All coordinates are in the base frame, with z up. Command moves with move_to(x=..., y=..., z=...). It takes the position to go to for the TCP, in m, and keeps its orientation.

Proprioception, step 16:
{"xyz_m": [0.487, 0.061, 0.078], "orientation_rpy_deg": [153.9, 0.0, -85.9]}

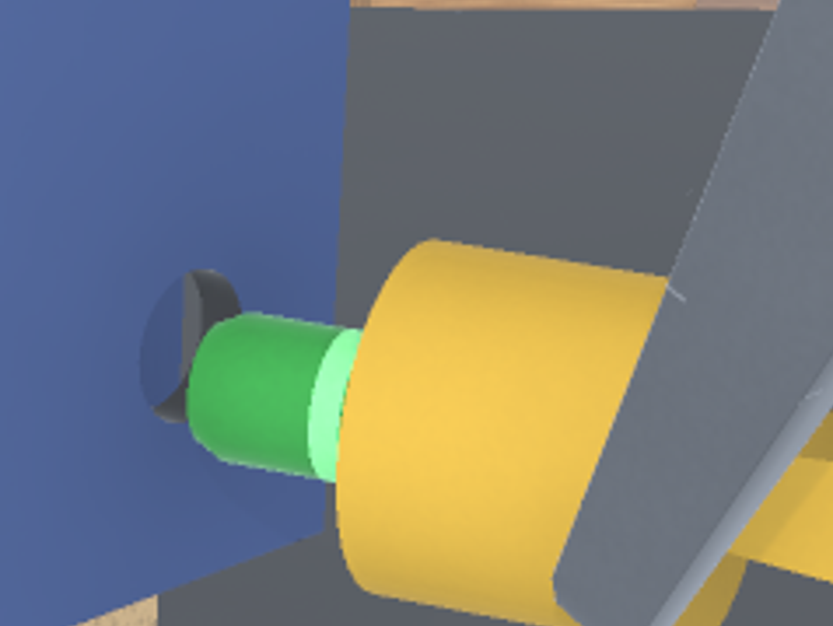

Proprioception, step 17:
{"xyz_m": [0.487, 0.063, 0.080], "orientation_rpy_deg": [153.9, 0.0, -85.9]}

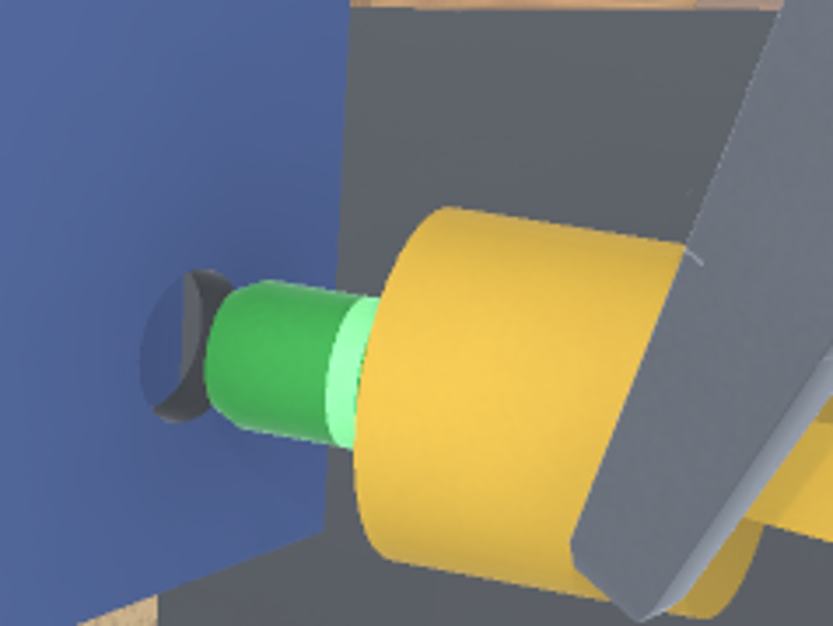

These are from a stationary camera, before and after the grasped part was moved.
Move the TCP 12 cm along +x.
move_to(x=0.607, y=0.063, z=0.080)
